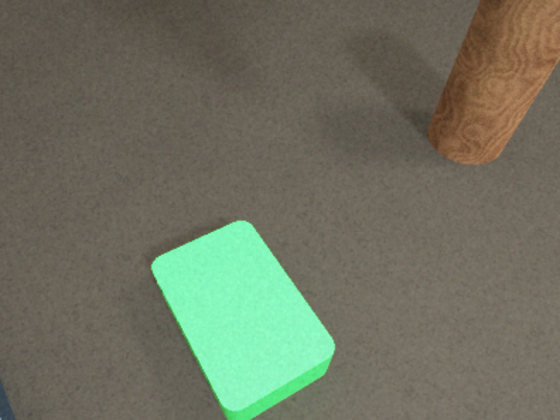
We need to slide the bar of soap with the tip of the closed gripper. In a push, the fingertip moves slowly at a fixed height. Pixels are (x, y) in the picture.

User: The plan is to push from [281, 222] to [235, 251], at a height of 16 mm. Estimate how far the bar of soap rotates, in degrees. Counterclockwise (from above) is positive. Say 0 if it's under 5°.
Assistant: 19

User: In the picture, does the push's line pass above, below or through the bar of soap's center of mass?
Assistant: Above it
